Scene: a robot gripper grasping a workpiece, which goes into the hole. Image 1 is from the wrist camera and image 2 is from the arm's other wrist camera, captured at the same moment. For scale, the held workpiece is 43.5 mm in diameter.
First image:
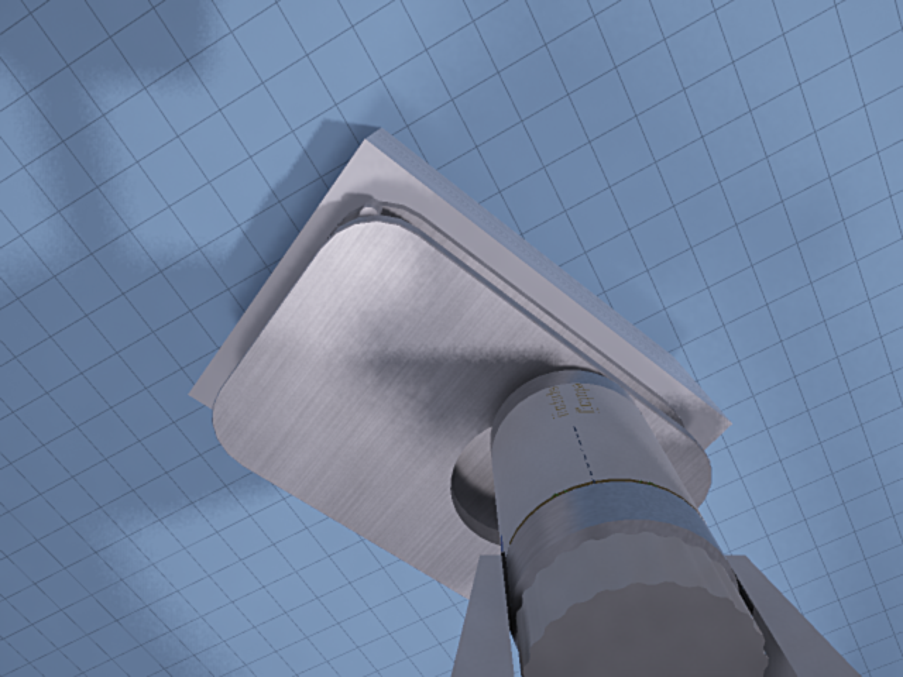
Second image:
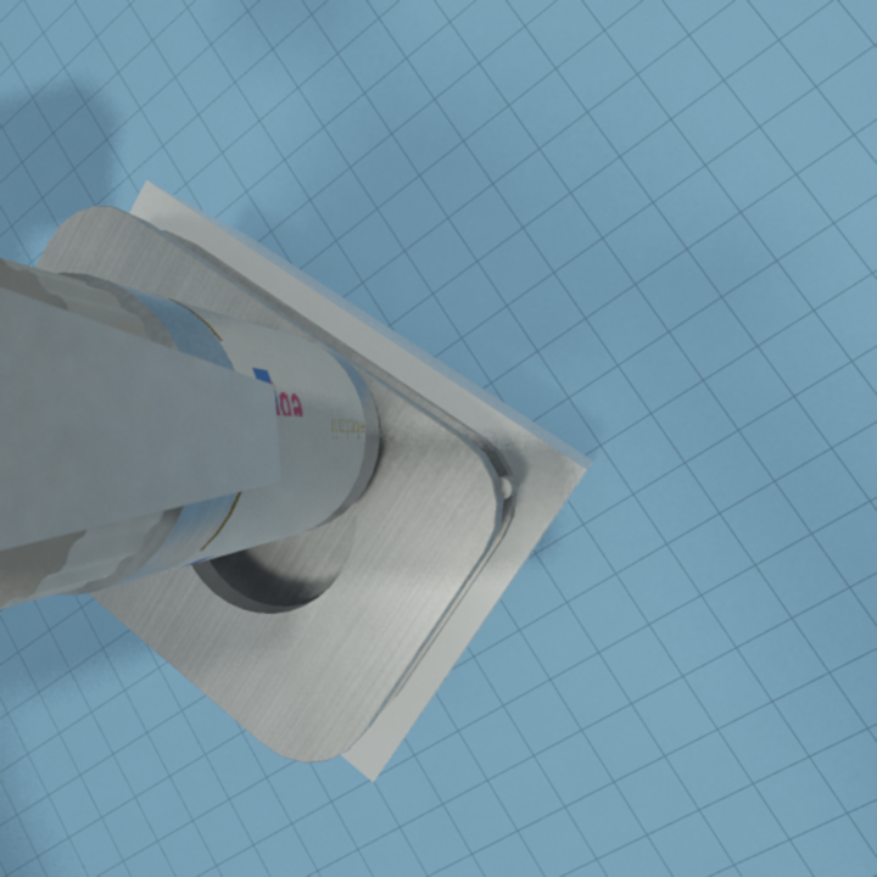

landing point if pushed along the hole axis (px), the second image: (296, 435)
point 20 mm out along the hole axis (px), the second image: (214, 524)
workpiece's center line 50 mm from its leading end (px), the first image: (604, 556)
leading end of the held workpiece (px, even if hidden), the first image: (565, 436)
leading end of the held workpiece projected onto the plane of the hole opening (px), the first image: (564, 433)
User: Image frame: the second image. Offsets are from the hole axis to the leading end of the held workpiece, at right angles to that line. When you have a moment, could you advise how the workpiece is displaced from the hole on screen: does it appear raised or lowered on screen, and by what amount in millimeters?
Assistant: Raised, 17.4 mm
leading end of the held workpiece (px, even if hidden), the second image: (293, 435)
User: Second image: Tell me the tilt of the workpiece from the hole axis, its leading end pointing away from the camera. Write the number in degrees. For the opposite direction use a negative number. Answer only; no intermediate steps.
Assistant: -1
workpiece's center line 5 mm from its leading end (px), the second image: (282, 435)
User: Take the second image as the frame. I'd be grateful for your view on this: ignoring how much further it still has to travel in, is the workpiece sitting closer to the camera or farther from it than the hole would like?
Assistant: closer
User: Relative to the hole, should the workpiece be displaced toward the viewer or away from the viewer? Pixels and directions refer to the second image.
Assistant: Away from the viewer
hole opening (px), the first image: (528, 485)
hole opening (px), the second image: (263, 514)
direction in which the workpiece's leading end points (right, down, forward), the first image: [0.00, -0.37, 0.93]
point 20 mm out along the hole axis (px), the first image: (537, 529)
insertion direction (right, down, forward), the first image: [-0.02, -0.37, 0.93]
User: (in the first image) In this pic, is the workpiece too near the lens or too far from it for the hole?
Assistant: Too near
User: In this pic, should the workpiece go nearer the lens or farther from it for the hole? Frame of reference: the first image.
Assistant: Farther
